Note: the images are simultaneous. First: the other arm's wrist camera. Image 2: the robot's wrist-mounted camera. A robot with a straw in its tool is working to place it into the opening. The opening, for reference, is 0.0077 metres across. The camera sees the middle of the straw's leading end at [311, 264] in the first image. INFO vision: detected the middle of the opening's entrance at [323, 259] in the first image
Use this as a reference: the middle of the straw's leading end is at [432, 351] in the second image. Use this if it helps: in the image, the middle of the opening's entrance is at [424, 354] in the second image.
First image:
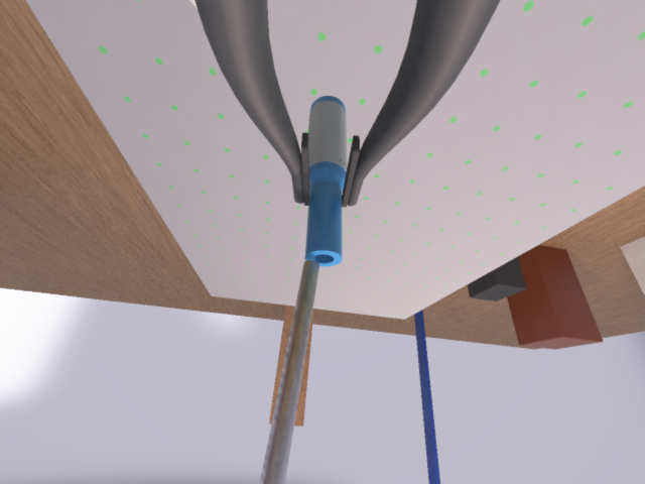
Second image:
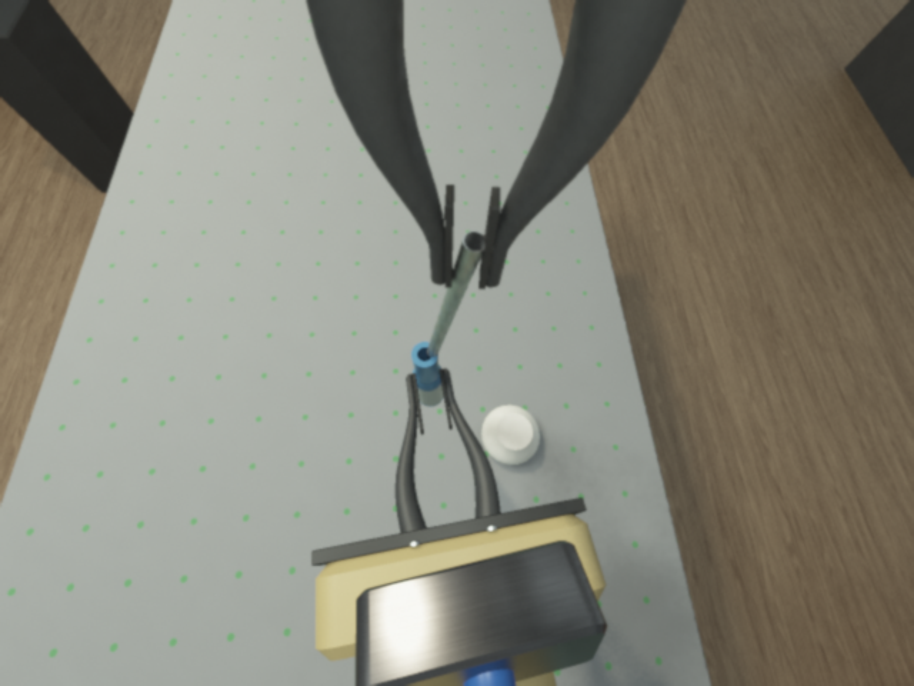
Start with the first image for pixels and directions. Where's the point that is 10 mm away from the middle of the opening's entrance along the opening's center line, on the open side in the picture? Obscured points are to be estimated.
[322, 285]
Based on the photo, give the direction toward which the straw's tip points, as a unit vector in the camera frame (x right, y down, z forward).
[0.13, -0.80, 0.59]
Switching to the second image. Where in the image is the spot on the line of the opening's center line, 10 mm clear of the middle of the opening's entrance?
[423, 347]
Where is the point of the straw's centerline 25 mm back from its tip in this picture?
[438, 337]
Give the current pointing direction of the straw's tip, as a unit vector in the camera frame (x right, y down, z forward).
[-0.15, 0.26, 0.95]
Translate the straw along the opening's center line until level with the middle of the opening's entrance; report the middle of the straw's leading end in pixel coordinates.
[432, 353]
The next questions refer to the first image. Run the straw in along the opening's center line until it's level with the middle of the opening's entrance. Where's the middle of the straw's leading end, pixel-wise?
[312, 258]
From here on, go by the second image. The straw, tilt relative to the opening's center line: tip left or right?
left
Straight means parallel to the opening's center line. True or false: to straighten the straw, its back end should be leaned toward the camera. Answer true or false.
false
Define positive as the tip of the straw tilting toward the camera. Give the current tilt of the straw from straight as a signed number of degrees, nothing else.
-7
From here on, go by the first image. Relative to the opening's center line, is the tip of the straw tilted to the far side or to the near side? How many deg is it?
7 degrees to the far side
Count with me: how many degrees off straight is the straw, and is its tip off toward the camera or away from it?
7 degrees, away from the camera.
